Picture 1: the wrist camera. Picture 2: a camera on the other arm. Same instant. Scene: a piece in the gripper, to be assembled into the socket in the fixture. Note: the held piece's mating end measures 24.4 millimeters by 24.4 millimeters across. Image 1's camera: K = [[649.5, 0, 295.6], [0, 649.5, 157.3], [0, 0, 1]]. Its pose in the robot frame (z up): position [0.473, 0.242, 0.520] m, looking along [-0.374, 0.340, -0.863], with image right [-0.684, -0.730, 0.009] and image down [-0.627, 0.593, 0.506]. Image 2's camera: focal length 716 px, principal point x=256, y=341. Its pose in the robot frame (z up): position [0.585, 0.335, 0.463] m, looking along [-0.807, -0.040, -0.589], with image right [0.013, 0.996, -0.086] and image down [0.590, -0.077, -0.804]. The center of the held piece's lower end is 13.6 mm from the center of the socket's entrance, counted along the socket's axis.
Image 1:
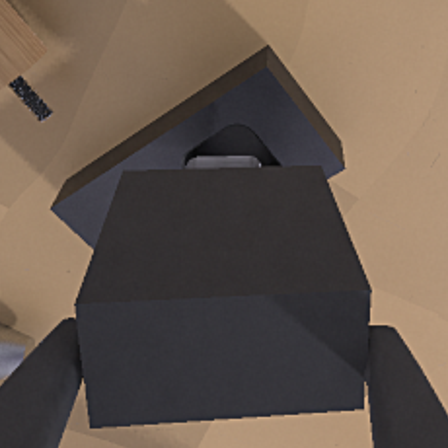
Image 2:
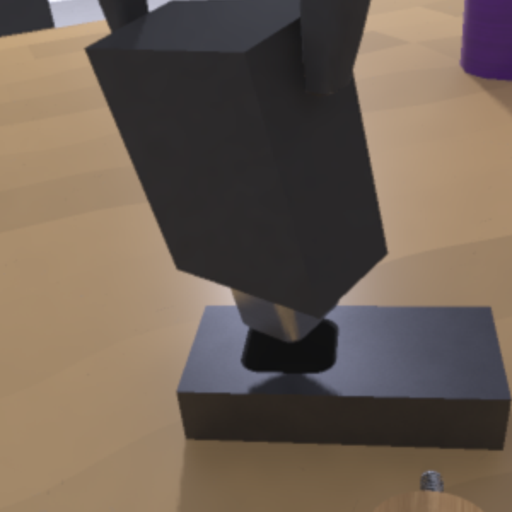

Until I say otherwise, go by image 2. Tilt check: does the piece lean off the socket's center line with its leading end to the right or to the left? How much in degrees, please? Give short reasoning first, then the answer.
Leading end at x=291, y=311
50 mm back along its center line: x=246, y=165
If it were straight, that would be at x=281, y=155
The difference has a component of 35.3 px to the left
At about 3.78 px/mm, that's 35.3 / 3.78 = 9.3 mm
Its back end leans asin(9.3 / 50) = 11° that way, so its leading end points to the right
=> right, 11°

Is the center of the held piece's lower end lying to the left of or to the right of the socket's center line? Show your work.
Leading end at x=291, y=311, socket at x=290, y=343
Gap along the axis ≈ 13.6 mm
Pushed straight in, it lands at x=294, y=347
Its miss has a component of 3.1 px to the right
Scale that way ≈ 3.14 px/mm
Offset = 3.1 / 3.14 = 1.0 mm
=> right

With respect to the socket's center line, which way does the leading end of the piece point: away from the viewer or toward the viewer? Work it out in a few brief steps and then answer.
If it were straight, the piece would be seen about 56° from end-on
It's seen about 54° from end-on
Its back end leans 56 - 54 = 2° toward the viewer, so its leading end points away from the viewer
=> away
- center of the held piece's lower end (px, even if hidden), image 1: x=224, y=189
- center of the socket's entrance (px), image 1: x=233, y=169
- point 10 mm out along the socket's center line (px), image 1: x=231, y=185
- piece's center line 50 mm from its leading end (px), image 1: x=226, y=267
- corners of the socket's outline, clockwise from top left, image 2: x=253, y=318, x=336, y=319, x=332, y=372, x=241, y=370
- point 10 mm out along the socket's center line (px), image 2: x=288, y=318
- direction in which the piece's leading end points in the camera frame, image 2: [0.27, 0.75, 0.61]
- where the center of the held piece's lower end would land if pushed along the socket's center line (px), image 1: x=227, y=168
